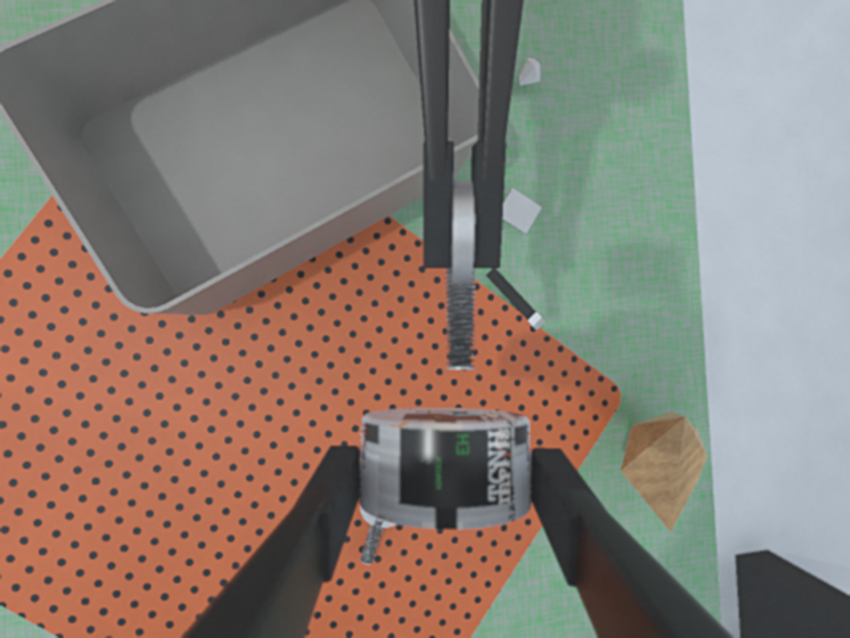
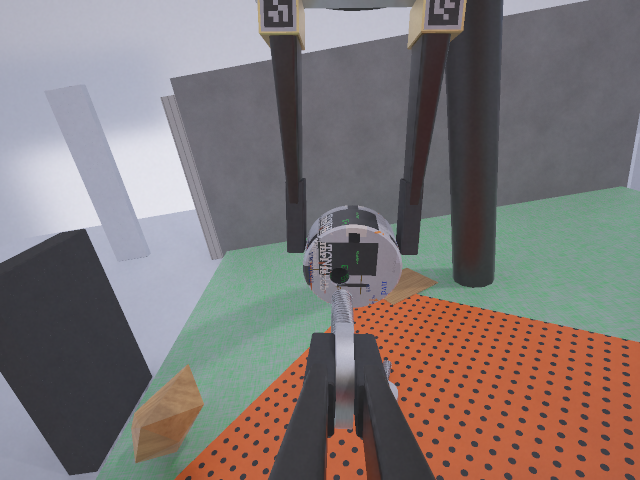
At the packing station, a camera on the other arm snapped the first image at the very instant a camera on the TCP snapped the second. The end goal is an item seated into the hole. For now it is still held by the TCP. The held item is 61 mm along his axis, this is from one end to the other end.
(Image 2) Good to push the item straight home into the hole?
No. Move the item 1 mm left and 2 mm to the near side. Then slide it straight in.
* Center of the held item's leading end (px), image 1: (460, 369)
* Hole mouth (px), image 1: (464, 413)
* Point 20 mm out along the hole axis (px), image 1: (464, 348)
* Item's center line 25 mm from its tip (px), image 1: (460, 291)
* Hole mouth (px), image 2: (339, 276)
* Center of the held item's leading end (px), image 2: (342, 297)
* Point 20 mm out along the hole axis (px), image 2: (339, 301)
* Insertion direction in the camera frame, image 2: [0.05, -0.47, 0.88]
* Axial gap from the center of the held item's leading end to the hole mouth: 14 mm
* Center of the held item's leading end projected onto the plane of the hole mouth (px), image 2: (341, 280)
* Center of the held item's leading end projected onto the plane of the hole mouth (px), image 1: (460, 412)
